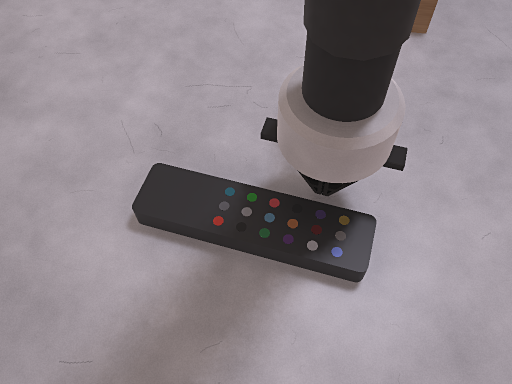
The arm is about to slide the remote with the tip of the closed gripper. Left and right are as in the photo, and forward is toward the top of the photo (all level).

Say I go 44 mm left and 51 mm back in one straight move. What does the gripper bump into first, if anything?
The remote
